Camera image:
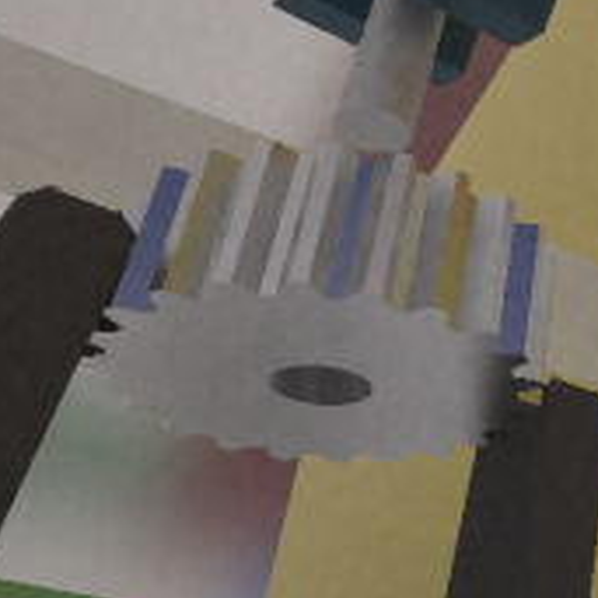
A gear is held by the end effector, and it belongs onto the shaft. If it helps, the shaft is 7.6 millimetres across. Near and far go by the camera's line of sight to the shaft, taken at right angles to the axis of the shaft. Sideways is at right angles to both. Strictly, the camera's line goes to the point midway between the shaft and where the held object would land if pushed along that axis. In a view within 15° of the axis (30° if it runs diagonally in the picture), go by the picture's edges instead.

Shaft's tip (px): (372, 130)
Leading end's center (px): (352, 256)
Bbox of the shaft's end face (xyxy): [333, 107, 411, 152]
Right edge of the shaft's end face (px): (411, 139)
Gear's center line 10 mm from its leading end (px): (328, 356)
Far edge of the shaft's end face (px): (367, 150)
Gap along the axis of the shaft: 1.52 cm
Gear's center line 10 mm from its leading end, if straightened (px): (323, 355)

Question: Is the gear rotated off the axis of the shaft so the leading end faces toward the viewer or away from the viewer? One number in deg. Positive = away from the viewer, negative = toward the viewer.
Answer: 0

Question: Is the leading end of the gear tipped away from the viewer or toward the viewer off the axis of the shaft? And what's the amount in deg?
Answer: 0°

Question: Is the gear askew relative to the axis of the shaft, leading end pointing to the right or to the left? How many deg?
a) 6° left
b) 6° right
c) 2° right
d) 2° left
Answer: d
